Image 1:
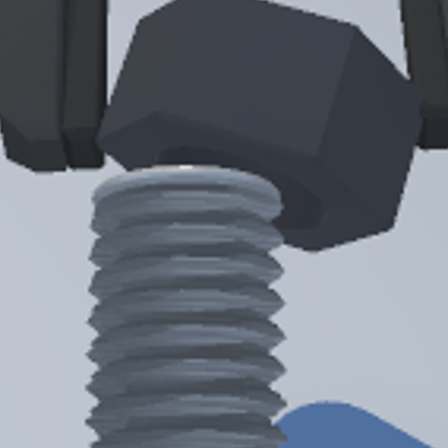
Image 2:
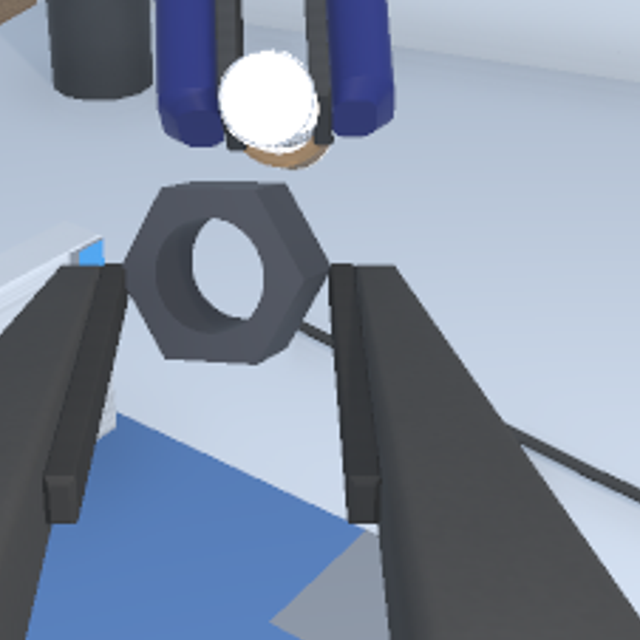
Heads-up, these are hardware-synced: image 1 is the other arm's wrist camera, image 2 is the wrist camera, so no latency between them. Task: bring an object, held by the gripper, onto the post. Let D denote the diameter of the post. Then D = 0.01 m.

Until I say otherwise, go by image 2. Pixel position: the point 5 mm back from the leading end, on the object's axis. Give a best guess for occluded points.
(223, 270)
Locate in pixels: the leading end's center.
(242, 263)
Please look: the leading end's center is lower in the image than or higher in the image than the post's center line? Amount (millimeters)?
Lower, 16 mm
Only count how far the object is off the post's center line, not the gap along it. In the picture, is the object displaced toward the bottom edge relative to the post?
Yes
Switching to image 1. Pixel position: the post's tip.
(186, 191)
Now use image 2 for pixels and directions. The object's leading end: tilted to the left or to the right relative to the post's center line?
Right
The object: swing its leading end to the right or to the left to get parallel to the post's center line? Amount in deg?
Left, 18°
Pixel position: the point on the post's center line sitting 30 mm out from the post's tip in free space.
(249, 76)
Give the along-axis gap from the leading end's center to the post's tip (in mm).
5 mm
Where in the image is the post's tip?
(266, 98)
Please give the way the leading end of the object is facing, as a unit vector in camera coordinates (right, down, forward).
[0.34, -0.13, 0.93]
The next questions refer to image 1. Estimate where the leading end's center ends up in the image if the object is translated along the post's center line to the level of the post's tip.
(241, 268)
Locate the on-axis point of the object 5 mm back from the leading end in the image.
(264, 111)
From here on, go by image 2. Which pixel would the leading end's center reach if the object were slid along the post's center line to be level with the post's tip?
(245, 260)
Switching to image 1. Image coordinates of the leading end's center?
(240, 188)
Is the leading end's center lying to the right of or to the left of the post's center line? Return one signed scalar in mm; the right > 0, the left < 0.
3
